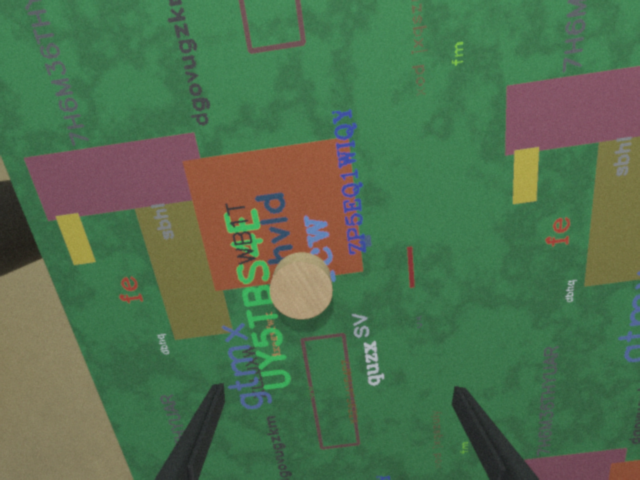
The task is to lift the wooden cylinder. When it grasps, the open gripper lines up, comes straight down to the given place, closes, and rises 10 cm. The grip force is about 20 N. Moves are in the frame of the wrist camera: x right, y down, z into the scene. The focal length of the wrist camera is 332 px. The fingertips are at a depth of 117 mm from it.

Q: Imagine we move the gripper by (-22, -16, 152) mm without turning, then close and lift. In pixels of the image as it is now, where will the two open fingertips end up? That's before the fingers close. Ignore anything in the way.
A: (251, 286) and (349, 288)

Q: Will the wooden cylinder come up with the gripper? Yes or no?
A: Yes

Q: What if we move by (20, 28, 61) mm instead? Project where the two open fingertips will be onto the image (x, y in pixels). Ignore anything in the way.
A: (295, 391) and (444, 392)

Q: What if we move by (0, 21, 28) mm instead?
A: (243, 410) and (426, 412)

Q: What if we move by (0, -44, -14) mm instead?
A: (212, 269) and (469, 274)

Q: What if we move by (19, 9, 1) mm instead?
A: (278, 414) and (503, 416)

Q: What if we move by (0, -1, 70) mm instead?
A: (260, 332) and (402, 334)

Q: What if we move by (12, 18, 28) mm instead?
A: (271, 403) and (454, 406)

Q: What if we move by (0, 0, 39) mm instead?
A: (248, 353) and (419, 356)

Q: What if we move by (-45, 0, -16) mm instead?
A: (60, 415) and (325, 418)
